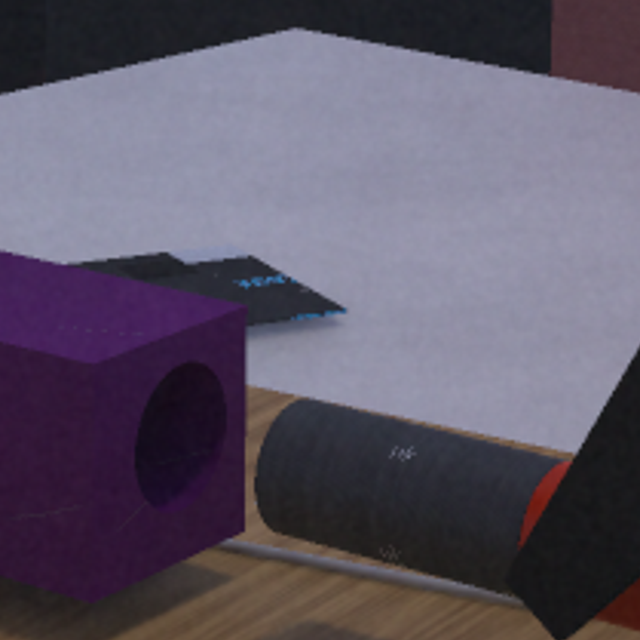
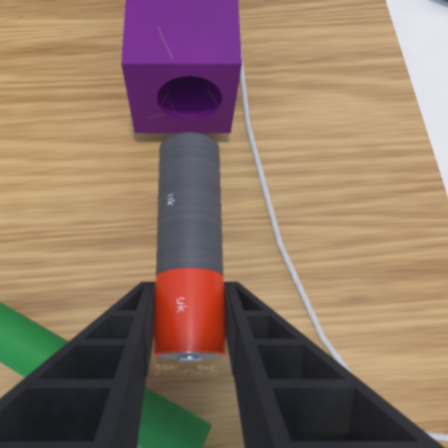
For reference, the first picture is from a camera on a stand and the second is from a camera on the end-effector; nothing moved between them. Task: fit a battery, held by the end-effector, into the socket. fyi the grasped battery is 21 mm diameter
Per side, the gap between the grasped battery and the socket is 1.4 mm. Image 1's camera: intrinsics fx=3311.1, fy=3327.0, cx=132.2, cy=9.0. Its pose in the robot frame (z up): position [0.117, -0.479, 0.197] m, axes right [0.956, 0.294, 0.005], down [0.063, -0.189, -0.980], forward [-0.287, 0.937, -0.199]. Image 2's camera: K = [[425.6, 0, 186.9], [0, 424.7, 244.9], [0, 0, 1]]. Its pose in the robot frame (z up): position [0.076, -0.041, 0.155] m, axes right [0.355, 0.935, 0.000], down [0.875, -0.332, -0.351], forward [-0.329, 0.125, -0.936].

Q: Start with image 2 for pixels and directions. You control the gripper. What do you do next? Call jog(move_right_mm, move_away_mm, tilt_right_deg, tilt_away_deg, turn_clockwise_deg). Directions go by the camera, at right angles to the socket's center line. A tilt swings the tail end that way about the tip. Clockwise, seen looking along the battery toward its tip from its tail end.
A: jog(0.0, 0.0, 0, 0, 0)
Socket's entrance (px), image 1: x=181, y=437
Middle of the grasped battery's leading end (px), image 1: x=292, y=465
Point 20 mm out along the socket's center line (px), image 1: x=285, y=463
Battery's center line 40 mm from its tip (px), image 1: x=517, y=523
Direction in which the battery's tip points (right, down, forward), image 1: [-0.79, -0.13, 0.60]
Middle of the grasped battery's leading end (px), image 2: x=189, y=149
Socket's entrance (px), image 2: x=189, y=99
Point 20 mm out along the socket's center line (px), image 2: x=189, y=146
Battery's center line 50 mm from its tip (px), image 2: x=189, y=289
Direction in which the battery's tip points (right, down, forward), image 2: [0.00, -0.94, 0.35]
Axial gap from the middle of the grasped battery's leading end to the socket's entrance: 21.3 mm
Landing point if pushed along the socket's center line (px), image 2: x=189, y=99
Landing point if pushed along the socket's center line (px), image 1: x=181, y=437
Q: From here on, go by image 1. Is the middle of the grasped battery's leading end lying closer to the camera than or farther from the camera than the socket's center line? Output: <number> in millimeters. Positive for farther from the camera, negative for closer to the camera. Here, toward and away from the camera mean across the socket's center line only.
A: 0.0
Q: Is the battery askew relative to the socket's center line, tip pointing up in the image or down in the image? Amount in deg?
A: 0°
